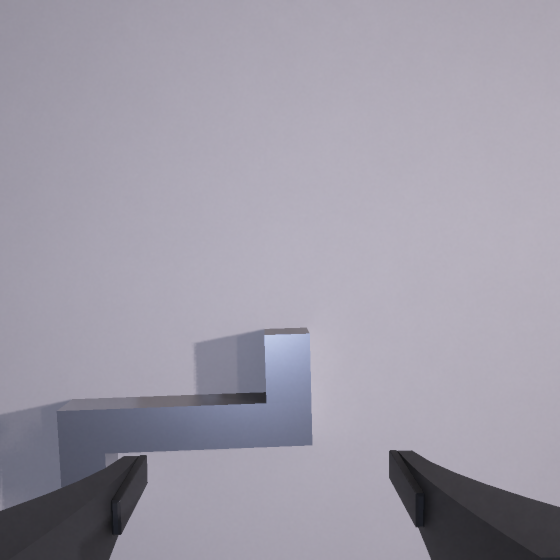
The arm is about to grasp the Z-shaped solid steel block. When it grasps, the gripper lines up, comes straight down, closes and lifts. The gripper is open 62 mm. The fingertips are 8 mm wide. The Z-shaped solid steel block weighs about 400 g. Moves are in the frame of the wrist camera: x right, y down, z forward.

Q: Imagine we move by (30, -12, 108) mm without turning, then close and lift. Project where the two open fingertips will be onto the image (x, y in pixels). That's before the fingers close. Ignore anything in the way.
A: (273, 353) and (397, 352)

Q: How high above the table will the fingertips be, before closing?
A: -14 mm

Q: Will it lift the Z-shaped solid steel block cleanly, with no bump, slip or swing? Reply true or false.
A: false

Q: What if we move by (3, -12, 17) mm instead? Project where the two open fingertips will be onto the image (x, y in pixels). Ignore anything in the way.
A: (176, 402) and (386, 398)

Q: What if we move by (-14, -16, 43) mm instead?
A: (143, 371) and (319, 368)

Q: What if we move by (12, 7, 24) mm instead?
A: (208, 459) and (407, 455)

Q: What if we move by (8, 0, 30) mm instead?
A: (199, 429) and (390, 426)
